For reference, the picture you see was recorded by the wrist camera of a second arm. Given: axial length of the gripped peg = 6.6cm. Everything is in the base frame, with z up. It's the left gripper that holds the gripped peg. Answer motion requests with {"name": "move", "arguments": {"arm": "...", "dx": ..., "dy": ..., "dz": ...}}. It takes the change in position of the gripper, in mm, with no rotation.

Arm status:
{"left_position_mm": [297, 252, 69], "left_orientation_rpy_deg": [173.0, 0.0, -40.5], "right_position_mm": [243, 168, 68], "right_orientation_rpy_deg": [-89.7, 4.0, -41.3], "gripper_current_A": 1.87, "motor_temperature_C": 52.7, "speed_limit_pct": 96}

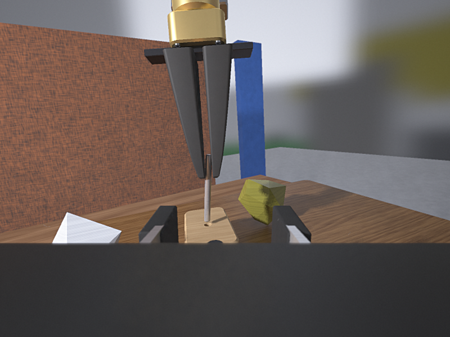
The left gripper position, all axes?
[297, 252, 69]

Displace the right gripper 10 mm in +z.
{"name": "move", "arguments": {"arm": "right", "dx": 0, "dy": 0, "dz": 10}}
